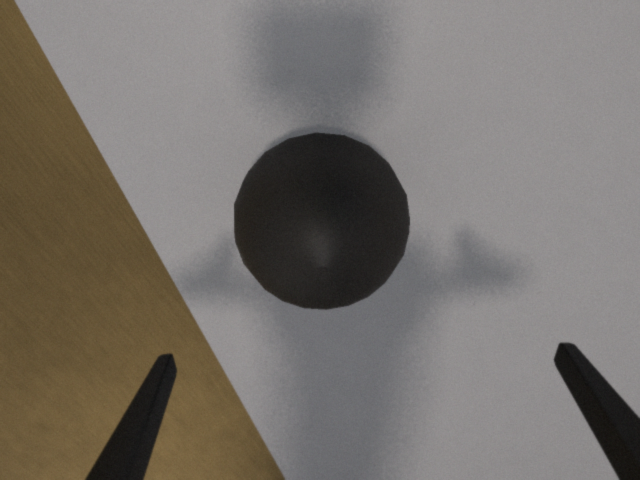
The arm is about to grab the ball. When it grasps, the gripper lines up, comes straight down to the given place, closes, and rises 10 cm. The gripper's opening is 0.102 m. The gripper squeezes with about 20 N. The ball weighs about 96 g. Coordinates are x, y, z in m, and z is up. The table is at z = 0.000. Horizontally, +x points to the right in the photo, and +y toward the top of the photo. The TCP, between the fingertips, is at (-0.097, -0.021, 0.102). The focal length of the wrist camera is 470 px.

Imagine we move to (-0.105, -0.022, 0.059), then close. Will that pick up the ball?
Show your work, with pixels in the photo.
Open fingertips: (181, 270) and (475, 261)
Their height above the table: 0.059 m
Way in: clear.
The fingers overlap it by 0.009 m from their tips.
They meet a corner or a slope.
That's too steep for friction to hold.
Answer: No.
